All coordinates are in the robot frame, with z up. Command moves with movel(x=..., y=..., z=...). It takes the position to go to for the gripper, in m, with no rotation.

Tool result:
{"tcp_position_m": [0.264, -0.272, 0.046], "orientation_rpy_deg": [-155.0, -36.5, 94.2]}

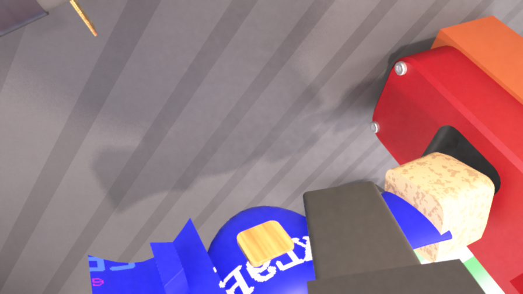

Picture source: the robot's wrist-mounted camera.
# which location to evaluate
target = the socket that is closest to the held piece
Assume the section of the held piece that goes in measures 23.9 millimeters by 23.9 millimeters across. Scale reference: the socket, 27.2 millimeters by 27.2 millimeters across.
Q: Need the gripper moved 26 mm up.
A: movel(x=0.264, y=-0.272, z=0.072)
